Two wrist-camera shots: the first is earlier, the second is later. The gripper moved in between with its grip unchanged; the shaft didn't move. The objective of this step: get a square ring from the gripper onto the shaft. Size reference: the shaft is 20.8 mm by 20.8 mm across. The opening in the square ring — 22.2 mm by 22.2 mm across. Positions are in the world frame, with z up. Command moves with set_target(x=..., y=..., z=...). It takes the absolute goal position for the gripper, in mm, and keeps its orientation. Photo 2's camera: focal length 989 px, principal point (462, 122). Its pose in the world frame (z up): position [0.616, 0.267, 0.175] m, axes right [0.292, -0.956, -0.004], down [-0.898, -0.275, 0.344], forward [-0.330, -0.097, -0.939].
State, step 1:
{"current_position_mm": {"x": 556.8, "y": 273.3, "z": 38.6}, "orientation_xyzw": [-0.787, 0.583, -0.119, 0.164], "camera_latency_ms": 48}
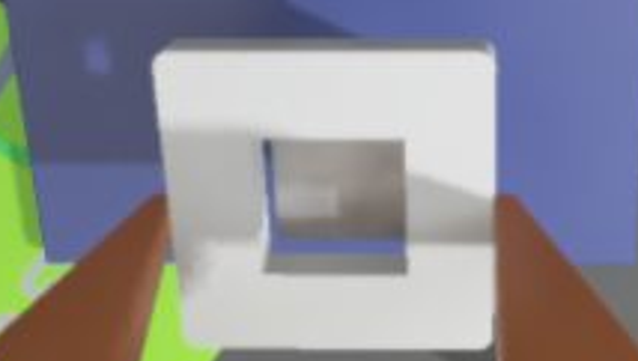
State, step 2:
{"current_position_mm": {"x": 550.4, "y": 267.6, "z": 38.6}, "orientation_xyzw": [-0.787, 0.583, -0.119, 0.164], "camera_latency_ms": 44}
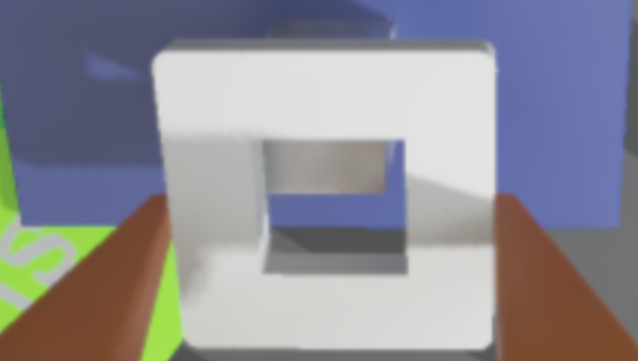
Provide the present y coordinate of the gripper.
267.6 mm
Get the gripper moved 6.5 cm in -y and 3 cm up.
set_target(x=550.4, y=202.6, z=68.6)
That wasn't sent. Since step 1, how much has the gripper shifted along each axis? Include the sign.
{"x": -6.4, "y": -5.7, "z": 0.0}
